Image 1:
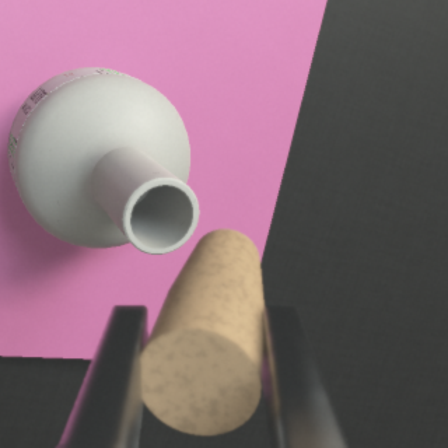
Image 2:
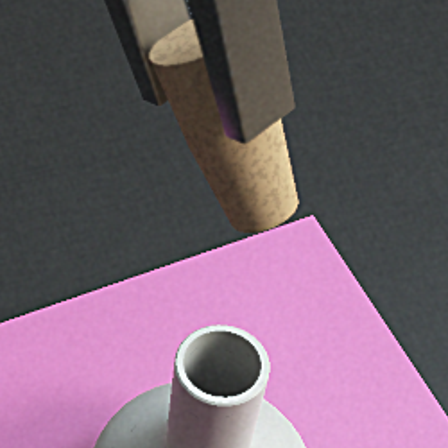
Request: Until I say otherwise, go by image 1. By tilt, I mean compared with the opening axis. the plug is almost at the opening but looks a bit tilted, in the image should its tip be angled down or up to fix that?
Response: its tip should be angled down.
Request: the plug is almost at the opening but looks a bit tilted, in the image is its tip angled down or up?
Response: its tip is angled up.
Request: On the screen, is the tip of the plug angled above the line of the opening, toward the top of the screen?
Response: Yes
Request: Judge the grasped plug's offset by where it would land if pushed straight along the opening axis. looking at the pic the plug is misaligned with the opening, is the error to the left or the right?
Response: to the left
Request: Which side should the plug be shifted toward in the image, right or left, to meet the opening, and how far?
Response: Right, 2 mm
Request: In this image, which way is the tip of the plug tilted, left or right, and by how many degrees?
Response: Right, 30 degrees
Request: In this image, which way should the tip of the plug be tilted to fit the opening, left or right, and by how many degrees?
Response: Left, 30 degrees
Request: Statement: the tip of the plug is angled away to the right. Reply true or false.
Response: true
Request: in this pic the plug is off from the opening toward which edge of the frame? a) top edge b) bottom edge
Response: a
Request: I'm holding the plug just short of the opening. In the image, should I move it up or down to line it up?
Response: down
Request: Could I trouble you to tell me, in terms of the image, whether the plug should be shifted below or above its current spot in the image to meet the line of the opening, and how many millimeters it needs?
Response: Below, 5 mm
